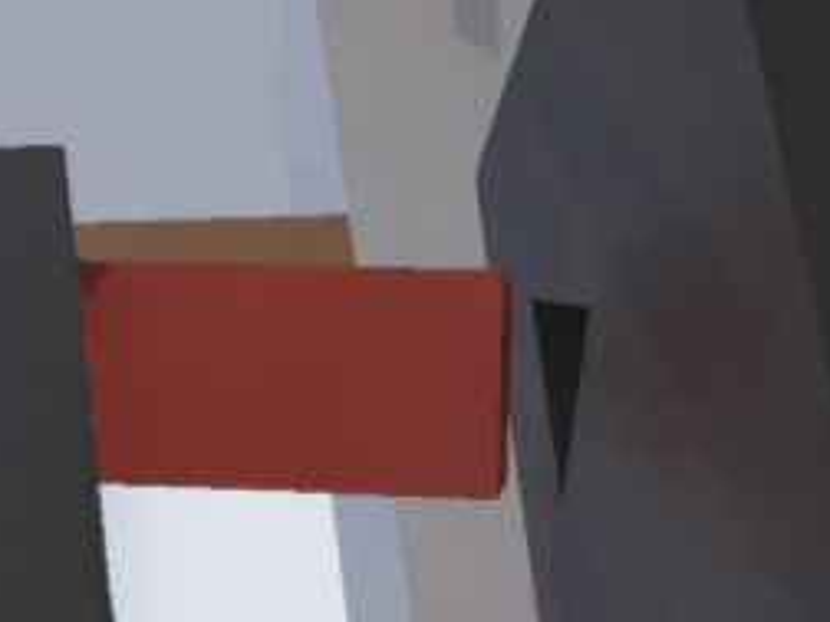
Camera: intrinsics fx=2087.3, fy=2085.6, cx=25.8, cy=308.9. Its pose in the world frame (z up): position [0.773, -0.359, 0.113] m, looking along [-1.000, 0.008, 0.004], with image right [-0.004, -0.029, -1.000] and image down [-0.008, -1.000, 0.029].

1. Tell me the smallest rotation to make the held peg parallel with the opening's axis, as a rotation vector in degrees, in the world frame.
[3, 9, 0]
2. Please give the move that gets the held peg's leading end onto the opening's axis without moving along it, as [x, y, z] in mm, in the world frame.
[-1.8, 0.8, 0.0]
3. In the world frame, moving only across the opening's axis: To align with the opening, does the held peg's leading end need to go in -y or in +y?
+y
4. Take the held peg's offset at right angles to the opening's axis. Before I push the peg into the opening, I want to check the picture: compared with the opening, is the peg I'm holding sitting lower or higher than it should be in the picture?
lower
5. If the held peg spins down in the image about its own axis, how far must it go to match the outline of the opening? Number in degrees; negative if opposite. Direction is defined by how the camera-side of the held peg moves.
32.5
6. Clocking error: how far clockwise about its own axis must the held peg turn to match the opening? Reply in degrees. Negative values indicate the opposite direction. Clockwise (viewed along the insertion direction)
32.5
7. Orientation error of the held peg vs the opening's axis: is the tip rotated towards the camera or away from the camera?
towards
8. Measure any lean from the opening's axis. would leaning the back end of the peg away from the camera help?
no
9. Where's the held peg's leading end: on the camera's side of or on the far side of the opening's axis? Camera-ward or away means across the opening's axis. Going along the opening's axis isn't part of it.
camera's side
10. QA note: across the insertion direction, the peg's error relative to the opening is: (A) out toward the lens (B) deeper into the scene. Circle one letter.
A
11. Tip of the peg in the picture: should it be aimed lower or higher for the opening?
higher
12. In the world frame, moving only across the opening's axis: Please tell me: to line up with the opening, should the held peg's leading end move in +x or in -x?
-x
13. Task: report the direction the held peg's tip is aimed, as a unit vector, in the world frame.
[0.16, -0.05, -0.99]
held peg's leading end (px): (506, 382)
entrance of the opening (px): (560, 370)
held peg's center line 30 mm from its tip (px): (125, 371)
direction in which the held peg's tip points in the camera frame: [0.99, 0.02, -0.17]
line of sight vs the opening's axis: 75.9°
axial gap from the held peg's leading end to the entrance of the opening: 4.6 mm
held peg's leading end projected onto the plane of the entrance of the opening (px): (566, 381)
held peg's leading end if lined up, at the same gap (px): (501, 372)
